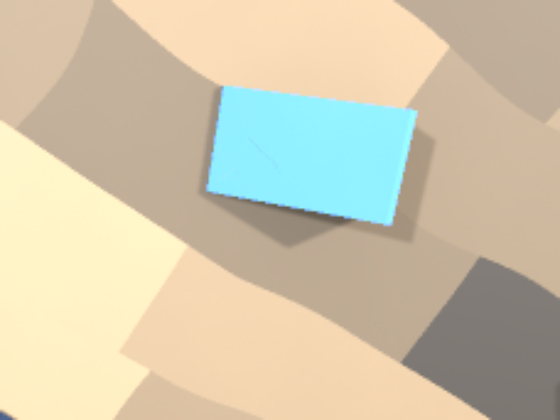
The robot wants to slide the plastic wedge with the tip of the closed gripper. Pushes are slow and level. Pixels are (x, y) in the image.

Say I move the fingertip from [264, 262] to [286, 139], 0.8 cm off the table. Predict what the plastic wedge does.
It slides, and turns clockwise by about 30° (seen from above).
